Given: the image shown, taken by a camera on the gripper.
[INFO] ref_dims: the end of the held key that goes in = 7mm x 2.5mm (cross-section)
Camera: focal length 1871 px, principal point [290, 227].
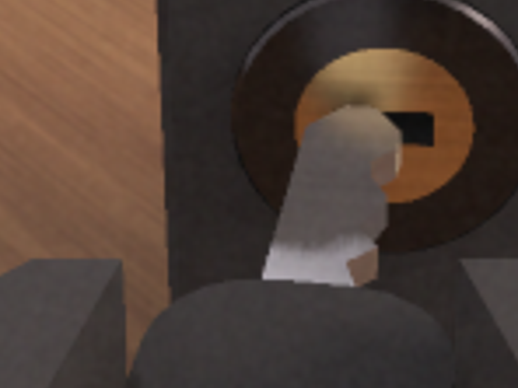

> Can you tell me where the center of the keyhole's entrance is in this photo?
[384, 127]
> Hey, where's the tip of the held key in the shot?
[361, 121]
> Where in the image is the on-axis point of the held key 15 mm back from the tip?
[329, 245]
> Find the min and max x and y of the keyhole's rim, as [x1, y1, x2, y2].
[334, 109, 434, 146]
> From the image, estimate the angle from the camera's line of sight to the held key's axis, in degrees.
34
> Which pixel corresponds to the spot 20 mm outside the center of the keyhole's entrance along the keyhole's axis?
[374, 282]
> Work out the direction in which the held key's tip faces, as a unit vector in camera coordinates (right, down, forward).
[0.17, -0.59, 0.79]
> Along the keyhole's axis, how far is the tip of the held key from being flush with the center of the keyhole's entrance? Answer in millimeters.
1.4 mm
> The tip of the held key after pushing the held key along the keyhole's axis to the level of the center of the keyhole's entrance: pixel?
[361, 112]
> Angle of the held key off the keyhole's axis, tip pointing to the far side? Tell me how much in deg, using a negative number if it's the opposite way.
-4
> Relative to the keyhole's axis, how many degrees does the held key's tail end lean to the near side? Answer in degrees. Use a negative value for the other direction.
-4
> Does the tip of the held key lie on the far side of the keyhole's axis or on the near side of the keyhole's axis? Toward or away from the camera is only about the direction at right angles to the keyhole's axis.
near side
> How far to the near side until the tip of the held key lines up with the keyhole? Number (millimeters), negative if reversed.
-1.2
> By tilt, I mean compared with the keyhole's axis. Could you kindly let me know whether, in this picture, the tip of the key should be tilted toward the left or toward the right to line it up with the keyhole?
The tip should be tilted toward the left.
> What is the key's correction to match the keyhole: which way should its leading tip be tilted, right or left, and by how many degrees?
Left, 5 degrees
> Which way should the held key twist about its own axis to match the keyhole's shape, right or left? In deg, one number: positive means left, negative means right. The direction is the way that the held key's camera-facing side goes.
0
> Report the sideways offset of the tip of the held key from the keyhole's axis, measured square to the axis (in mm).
2.0
